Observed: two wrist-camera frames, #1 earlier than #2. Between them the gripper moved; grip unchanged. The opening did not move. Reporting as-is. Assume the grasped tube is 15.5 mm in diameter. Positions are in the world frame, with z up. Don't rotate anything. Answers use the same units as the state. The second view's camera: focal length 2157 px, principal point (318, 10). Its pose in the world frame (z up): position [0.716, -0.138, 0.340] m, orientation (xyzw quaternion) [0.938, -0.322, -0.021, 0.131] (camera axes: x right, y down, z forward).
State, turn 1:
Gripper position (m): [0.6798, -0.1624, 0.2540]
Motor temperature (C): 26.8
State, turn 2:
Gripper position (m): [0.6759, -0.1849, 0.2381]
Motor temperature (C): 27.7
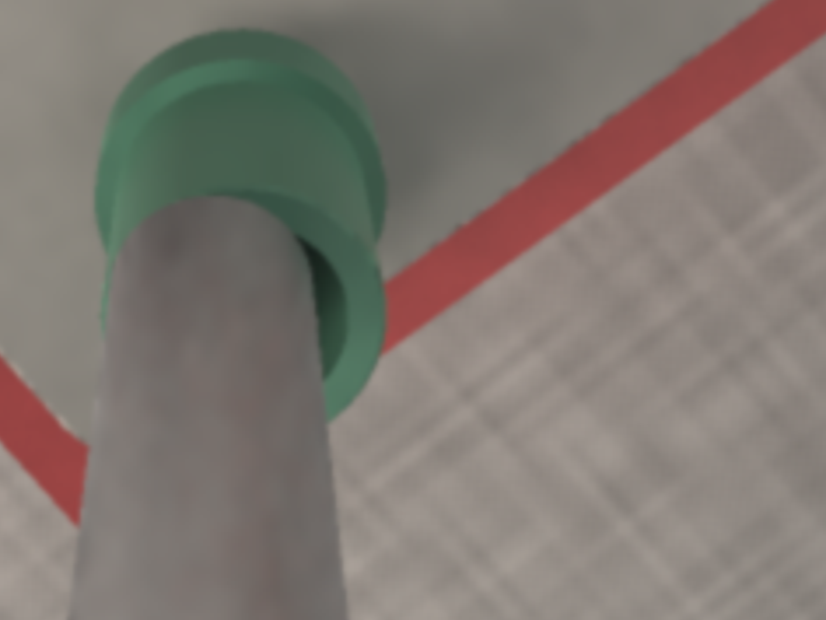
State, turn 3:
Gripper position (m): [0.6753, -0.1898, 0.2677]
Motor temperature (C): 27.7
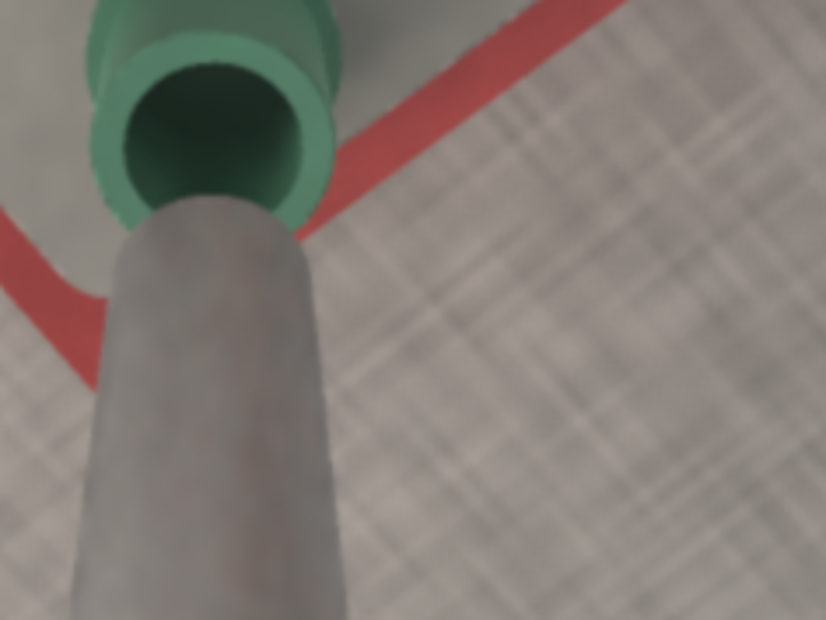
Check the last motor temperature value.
27.7 C
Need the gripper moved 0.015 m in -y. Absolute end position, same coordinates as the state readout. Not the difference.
[0.6753, -0.2048, 0.2677]
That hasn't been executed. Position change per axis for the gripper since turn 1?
[-0.0045, -0.0274, 0.0137]
